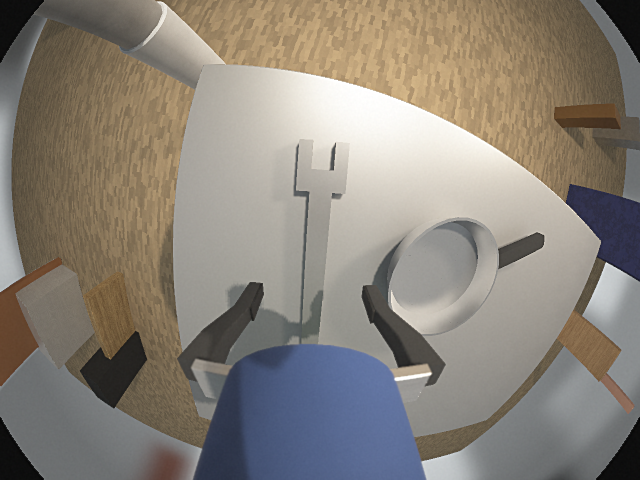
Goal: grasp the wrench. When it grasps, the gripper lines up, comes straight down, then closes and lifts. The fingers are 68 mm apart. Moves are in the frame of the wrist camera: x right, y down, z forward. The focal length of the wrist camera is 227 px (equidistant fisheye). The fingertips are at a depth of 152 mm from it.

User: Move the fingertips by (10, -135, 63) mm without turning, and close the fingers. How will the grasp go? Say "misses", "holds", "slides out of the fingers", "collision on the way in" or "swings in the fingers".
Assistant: swings in the fingers

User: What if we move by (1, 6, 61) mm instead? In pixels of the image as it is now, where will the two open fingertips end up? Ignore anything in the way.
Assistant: (280, 281) and (351, 282)

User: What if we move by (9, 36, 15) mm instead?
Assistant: (282, 329) and (368, 330)

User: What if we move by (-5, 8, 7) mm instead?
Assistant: (260, 296) and (353, 299)

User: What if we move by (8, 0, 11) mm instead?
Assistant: (278, 286) and (370, 287)

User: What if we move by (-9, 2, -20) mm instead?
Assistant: (242, 298) and (353, 302)

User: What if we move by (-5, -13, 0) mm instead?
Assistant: (256, 270) and (355, 272)

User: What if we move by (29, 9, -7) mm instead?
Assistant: (304, 305) and (403, 304)

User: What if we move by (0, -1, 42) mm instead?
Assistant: (275, 277) and (353, 279)
